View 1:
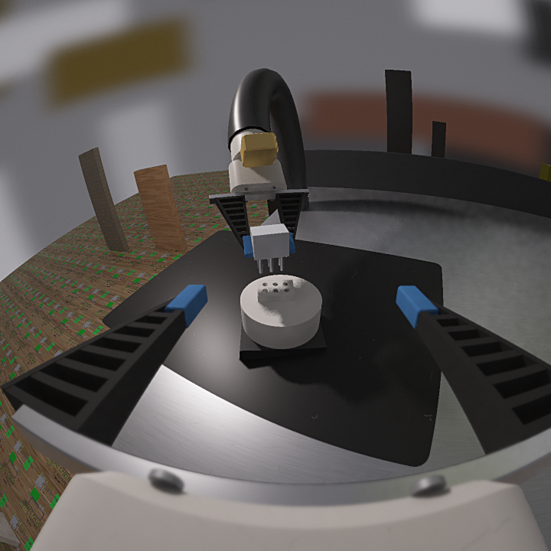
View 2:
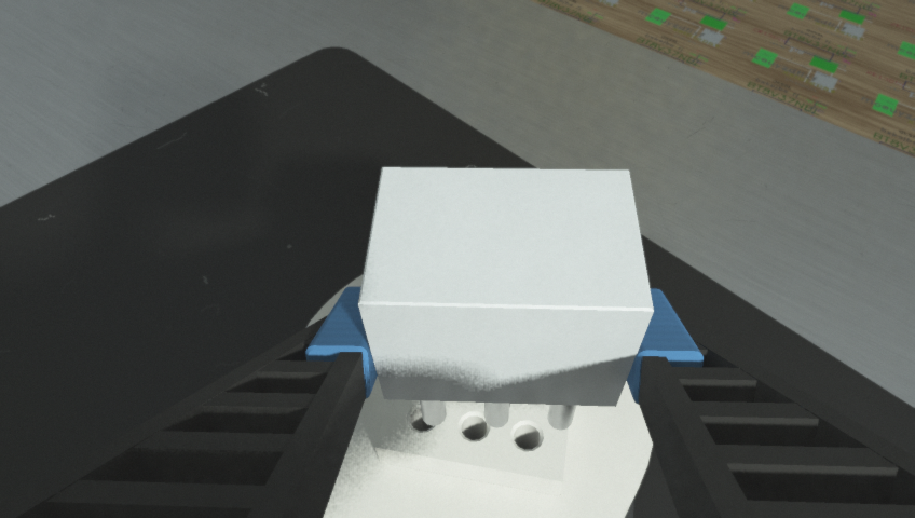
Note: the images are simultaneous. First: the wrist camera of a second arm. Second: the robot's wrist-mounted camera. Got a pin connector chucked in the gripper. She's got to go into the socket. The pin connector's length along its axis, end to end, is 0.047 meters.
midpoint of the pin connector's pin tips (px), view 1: x=270, y=268
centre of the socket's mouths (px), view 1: x=275, y=287
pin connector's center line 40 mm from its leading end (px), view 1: x=269, y=235
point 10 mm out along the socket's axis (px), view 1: x=275, y=280
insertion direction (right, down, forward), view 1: [-0.02, 0.83, 0.55]
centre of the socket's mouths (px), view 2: x=478, y=402
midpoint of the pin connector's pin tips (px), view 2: x=496, y=387
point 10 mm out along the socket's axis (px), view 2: x=477, y=381
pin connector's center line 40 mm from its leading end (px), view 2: x=502, y=263
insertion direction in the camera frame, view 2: [0.05, 0.64, 0.77]
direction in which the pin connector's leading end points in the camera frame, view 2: [0.03, 0.62, 0.79]
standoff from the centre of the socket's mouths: 22 mm
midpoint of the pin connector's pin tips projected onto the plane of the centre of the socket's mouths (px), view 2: x=497, y=434
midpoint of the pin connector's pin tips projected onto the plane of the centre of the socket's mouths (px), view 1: x=270, y=283

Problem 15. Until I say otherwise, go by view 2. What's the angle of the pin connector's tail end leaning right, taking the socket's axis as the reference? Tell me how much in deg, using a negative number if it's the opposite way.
1

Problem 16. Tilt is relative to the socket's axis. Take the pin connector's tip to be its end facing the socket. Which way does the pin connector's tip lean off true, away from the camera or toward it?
Away

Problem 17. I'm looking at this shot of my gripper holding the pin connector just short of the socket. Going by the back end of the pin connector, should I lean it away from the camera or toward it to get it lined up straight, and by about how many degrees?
Away from the camera, 2°

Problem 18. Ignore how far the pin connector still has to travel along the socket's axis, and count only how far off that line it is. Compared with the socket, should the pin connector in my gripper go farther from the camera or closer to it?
It should go farther from the camera.

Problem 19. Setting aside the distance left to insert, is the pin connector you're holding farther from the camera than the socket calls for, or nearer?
Nearer

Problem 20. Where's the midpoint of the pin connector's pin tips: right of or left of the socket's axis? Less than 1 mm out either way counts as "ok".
right

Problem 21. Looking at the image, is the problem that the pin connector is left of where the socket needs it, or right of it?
It's right of it.

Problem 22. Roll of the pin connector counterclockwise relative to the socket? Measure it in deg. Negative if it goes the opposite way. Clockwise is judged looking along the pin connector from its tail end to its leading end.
9

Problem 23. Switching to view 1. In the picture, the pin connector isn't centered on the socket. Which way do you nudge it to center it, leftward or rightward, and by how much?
Rightward, 6 mm

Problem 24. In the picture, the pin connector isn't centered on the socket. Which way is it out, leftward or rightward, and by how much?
Leftward, 6 mm

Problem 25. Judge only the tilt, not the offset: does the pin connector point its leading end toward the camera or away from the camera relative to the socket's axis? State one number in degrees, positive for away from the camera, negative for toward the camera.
-1

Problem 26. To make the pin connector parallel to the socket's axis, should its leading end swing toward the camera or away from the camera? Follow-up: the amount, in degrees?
away, 1°
